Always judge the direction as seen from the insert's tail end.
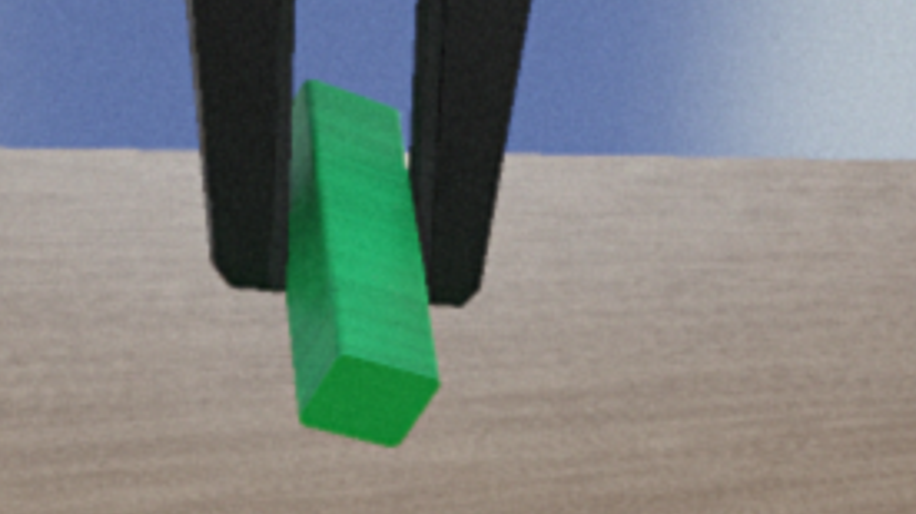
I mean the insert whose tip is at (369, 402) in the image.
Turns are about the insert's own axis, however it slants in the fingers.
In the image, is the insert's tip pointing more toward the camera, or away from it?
toward

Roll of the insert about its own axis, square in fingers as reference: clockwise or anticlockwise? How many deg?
anticlockwise, 16.3°
